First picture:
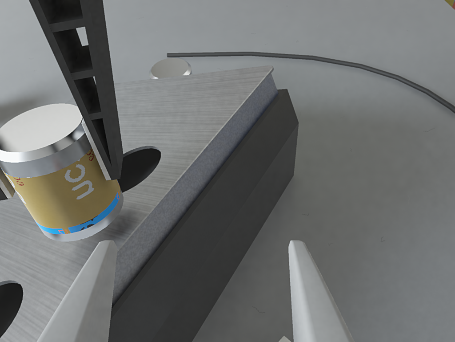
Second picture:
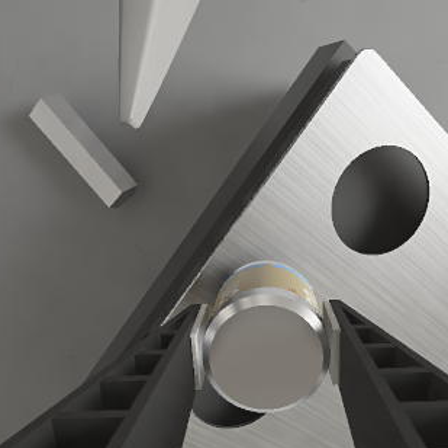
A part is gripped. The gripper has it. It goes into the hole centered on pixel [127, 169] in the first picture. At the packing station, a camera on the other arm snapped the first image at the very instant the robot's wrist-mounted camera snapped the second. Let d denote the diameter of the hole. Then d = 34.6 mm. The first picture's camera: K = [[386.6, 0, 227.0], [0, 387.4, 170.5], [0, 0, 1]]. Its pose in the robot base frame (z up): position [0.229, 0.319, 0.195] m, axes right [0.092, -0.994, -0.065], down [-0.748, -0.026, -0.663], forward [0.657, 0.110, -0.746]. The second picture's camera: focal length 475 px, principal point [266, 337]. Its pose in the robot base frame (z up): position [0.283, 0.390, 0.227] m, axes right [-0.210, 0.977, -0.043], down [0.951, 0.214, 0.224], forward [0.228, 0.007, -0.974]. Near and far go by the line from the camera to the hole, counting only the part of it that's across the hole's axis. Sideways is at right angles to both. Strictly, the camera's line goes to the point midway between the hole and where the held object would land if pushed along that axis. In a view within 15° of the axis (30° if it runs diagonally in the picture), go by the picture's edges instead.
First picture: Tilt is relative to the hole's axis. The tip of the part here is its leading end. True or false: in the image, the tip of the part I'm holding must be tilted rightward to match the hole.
True
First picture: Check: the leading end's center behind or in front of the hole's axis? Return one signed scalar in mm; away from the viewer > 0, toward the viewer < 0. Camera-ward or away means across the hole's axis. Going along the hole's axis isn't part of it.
-24
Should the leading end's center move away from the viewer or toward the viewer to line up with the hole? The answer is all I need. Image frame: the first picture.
away
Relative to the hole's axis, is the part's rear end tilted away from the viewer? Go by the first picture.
no
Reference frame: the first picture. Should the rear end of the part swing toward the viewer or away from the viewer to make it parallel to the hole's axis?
away
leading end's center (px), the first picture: [84, 212]
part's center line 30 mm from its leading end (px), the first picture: [51, 149]
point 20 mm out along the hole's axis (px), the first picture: [102, 134]
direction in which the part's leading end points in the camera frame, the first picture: [0.12, 0.76, 0.64]
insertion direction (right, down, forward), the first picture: [0.38, 0.74, 0.55]
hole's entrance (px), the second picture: [234, 388]
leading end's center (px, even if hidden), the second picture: [266, 308]
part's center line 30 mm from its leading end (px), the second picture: [266, 344]
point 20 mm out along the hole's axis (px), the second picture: [247, 421]
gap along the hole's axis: 7 mm
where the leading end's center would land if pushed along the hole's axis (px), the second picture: [260, 299]
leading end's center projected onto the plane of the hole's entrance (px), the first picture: [95, 225]
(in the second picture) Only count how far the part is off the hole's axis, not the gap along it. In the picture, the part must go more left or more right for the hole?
More left
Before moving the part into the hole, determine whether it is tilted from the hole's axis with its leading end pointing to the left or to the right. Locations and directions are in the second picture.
right
